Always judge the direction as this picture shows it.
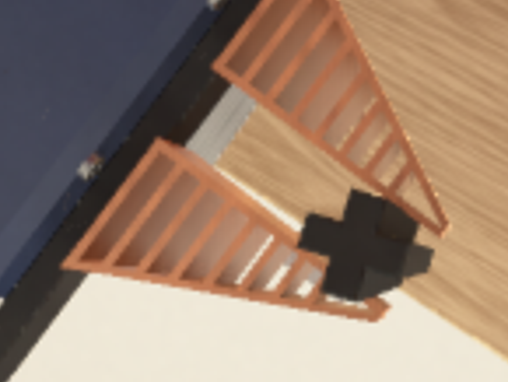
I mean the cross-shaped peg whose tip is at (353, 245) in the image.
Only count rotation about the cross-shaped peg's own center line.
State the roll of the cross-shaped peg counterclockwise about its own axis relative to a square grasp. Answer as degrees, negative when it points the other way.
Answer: +19.8
